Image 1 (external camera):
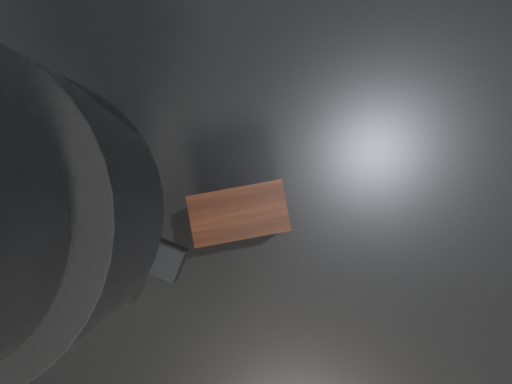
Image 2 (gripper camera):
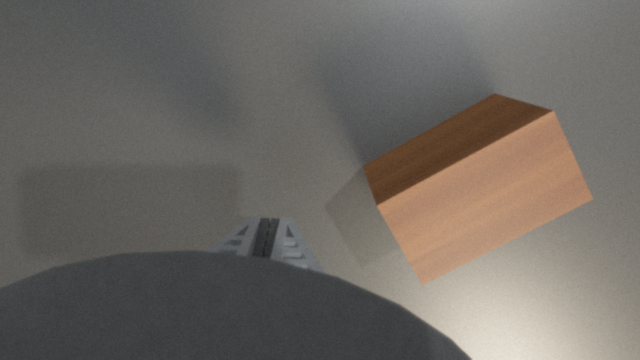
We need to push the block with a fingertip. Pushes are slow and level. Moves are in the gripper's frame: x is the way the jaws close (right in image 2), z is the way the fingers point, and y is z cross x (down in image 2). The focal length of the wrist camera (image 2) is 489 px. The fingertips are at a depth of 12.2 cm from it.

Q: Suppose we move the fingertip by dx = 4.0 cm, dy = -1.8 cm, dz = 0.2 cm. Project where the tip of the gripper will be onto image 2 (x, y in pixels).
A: (437, 171)

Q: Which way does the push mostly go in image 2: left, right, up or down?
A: right

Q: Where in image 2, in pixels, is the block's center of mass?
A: (461, 180)

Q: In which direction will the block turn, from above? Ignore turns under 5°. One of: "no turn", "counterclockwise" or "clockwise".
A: clockwise
